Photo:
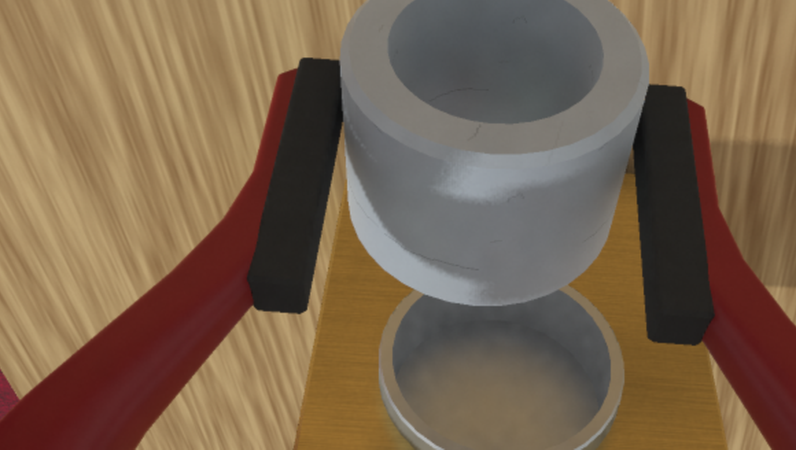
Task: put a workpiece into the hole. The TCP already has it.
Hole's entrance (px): [501, 355]
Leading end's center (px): [480, 193]
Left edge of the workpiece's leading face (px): [351, 177]
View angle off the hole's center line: 37°
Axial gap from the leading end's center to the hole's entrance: 42.9 mm
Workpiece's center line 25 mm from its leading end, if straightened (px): [494, 53]
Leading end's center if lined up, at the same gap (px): [525, 179]
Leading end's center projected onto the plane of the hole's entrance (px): [464, 369]

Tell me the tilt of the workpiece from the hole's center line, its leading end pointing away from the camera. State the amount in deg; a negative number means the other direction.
6

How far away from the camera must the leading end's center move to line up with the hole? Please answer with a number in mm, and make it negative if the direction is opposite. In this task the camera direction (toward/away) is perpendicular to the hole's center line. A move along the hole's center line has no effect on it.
4.2
